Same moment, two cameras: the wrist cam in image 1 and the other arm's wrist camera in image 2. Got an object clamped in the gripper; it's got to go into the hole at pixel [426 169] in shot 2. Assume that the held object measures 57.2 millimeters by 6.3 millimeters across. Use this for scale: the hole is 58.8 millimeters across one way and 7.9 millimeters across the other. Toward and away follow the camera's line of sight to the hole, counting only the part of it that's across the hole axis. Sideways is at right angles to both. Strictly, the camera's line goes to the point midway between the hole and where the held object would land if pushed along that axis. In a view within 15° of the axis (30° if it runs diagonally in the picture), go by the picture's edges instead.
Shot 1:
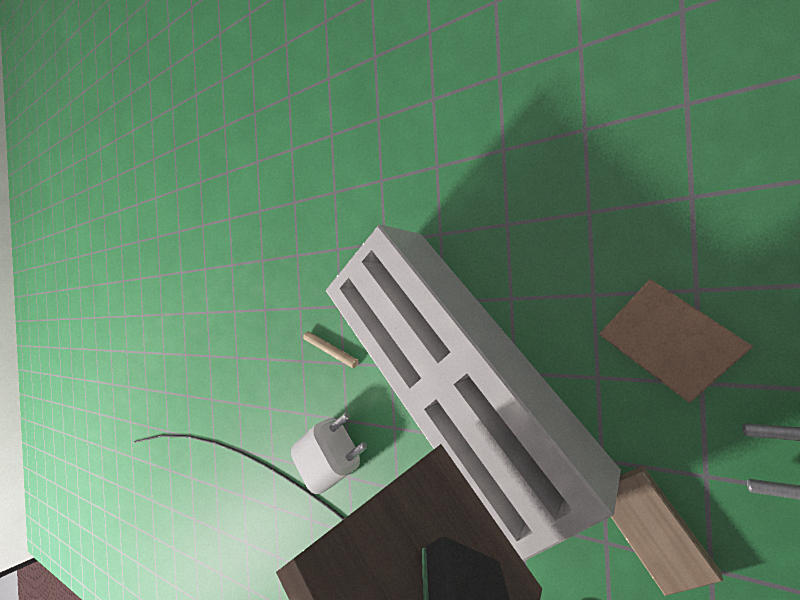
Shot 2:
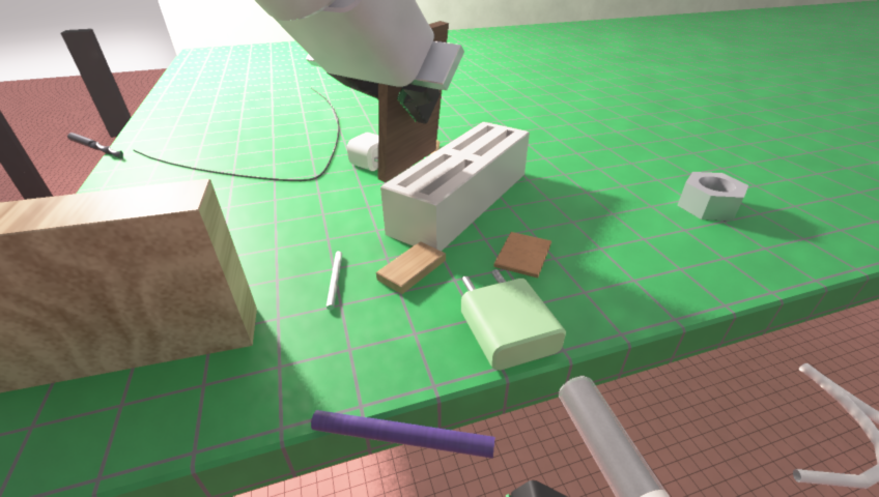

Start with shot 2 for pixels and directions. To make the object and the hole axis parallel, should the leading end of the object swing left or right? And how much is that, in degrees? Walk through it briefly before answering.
Leading end at (408, 164)
30 mm back along its center line: (411, 122)
If it were straight, that would be at (406, 121)
The difference has a component of 4.8 px right
At about 1.58 px/mm, that's 4.8 / 1.58 = 3.0 mm
Its tail end leans asin(3.0 / 30) = 6° that way, so its leading end points left
So: Right, 6°
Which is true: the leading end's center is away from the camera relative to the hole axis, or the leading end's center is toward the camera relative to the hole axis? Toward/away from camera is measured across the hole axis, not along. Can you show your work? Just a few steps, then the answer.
Shot 2: leading end at (408, 164), hole at (426, 169)
Shot 1: leading end at (482, 515), hole at (474, 466)
Let g be the gap along the axis, d the offset away from shot 2's camera, and s the offset to the right in shot 2
s ≈ -12.0 mm
In shot 2 it looks 3.5 mm out along the axis: 0.9 g + 0.44 d + 0.01 s = 3.5
In shot 1 it looks 13.5 mm across the axis (right is positive): -0.88 d - 0.47 s = 13.5
Solving: g = 8.4 mm, d = -8.9 mm
So: Toward
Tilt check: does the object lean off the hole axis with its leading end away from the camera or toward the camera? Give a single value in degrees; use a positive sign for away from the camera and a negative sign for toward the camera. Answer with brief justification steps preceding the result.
If it were straight, the object would be seen about 65° from end-on
It's seen about 60° from end-on
Its tail end leans 65 - 60 = 5° toward the camera, so its leading end points away from the camera
So: 5
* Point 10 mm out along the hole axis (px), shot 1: (464, 476)
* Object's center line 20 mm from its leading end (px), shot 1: (466, 542)
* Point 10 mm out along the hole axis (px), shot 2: (425, 156)
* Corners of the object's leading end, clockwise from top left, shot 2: (377, 179), (428, 148), (435, 151), (385, 183)
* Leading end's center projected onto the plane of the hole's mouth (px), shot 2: (409, 175)
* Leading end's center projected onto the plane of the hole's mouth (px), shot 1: (489, 504)
